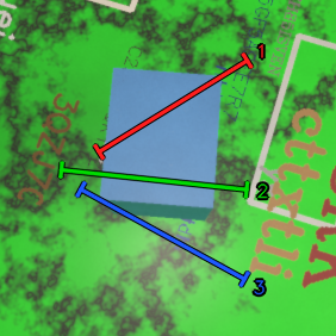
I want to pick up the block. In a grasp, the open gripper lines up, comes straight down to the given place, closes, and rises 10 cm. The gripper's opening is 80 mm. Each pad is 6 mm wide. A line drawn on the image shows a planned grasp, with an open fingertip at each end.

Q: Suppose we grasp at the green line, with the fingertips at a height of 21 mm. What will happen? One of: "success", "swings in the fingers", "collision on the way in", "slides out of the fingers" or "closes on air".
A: success
